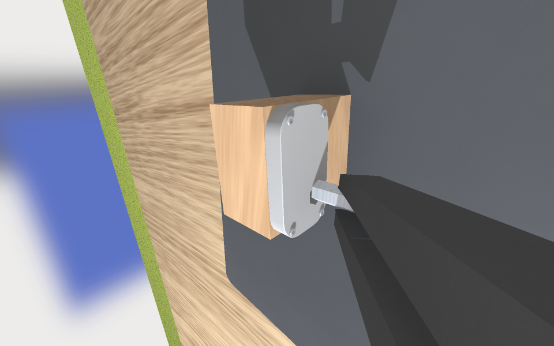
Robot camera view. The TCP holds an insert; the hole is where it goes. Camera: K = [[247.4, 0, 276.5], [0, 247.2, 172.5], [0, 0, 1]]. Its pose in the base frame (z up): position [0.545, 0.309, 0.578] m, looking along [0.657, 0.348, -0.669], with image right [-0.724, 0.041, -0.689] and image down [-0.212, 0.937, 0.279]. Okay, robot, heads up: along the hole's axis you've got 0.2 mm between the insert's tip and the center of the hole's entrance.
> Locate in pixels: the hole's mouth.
(315,194)
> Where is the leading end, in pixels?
(317,189)
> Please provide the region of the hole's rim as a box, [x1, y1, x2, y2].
[309, 184, 321, 204]
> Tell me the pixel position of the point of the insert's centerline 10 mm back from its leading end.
(334,195)
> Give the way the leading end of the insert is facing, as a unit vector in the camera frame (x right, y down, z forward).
[-0.72, -0.21, 0.66]
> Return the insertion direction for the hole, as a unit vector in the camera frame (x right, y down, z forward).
[-0.72, -0.21, 0.66]
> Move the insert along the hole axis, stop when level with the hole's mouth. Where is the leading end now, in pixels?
(317,189)
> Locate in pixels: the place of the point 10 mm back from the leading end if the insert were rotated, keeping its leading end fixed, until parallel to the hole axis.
(334,195)
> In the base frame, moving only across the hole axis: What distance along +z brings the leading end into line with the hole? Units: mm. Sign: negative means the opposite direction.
1
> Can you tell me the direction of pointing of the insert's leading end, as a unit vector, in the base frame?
[1.00, 0.01, -0.01]
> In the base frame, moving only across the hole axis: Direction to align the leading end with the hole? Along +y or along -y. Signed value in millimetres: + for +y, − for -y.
2
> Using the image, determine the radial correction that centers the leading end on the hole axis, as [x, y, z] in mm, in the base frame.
[0.0, 2.3, 1.2]
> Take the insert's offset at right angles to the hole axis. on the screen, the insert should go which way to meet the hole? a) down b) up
a
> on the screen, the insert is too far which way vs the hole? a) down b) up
b
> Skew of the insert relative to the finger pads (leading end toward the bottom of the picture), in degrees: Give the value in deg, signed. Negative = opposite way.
0.9
